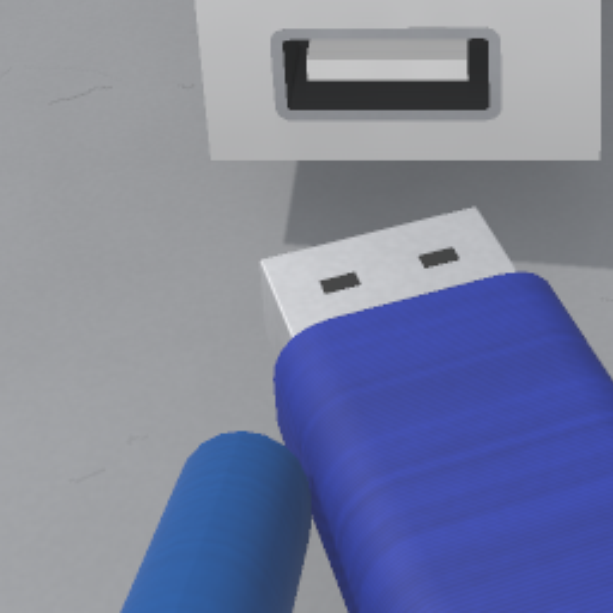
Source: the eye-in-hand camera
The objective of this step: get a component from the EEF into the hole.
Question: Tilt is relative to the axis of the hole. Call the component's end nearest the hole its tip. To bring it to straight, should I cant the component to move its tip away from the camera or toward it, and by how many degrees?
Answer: Tip toward the camera, 3°
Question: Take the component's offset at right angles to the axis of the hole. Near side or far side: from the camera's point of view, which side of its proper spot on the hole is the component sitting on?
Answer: Far side
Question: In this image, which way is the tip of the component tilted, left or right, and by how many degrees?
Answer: Left, 22 degrees
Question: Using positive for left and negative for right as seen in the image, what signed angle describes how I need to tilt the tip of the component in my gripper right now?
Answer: -22°
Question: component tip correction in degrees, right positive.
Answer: 22
